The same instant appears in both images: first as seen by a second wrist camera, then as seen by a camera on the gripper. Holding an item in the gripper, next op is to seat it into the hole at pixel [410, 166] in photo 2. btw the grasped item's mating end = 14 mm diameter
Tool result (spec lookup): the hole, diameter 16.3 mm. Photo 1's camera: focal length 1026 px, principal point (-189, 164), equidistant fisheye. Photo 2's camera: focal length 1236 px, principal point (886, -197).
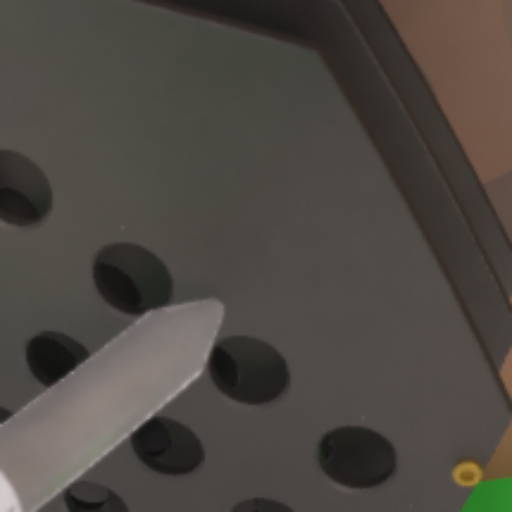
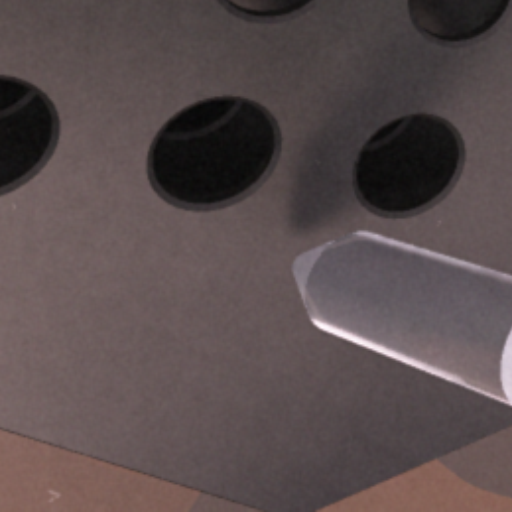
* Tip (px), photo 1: (216, 307)
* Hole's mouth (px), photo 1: (130, 283)
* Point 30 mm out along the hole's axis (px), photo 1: (69, 374)
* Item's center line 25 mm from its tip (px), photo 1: (126, 382)
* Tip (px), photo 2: (303, 264)
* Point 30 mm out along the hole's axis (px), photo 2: (469, 250)
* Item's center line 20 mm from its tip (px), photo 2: (380, 291)
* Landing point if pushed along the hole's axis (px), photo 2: (293, 243)
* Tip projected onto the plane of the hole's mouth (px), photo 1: (227, 285)

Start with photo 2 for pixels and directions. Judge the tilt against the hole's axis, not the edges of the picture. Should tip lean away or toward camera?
toward

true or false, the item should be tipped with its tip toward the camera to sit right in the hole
true

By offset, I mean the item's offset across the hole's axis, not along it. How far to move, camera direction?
0.7 mm toward the camera.

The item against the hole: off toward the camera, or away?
away

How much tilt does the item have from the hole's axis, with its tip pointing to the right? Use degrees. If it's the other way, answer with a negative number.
-21

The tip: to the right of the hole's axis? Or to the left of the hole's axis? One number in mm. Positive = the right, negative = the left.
-19.7

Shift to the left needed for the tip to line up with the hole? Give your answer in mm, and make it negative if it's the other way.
-19.7

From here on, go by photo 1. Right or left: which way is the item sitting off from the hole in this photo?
right

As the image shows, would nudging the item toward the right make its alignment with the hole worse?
Yes

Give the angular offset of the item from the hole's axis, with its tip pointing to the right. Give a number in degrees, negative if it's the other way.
+17

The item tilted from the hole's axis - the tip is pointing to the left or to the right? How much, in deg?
17 deg right

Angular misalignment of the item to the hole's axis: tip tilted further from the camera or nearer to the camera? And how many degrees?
13 deg nearer

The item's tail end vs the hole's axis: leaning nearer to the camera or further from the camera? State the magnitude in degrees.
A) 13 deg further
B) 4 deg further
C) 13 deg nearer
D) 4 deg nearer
A
